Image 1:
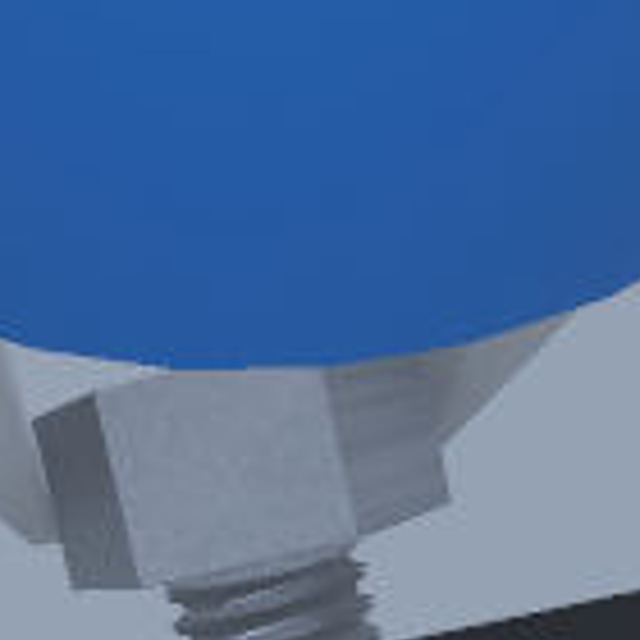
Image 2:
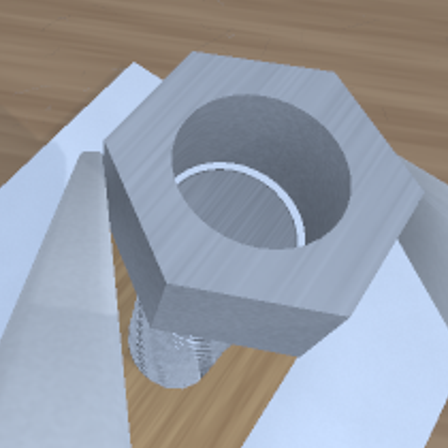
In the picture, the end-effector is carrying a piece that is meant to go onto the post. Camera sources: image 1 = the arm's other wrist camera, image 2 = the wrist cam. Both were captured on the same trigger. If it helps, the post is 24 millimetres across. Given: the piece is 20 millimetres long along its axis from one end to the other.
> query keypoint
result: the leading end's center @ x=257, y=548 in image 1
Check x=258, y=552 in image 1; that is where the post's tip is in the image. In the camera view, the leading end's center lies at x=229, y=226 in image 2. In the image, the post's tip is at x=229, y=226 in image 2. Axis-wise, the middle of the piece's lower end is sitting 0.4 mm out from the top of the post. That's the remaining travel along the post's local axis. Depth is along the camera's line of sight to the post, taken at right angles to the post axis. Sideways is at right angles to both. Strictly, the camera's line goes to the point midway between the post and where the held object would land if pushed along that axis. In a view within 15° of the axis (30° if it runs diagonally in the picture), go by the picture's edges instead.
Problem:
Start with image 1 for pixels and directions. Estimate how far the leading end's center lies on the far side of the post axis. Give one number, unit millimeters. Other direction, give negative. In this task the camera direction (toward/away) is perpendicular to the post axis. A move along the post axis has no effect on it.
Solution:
-0.1
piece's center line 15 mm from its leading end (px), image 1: x=227, y=419
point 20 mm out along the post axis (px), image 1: x=218, y=379
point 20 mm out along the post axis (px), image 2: x=259, y=167
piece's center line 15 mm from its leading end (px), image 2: x=251, y=183
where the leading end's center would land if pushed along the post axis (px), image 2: x=229, y=227
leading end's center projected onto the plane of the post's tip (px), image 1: x=258, y=552
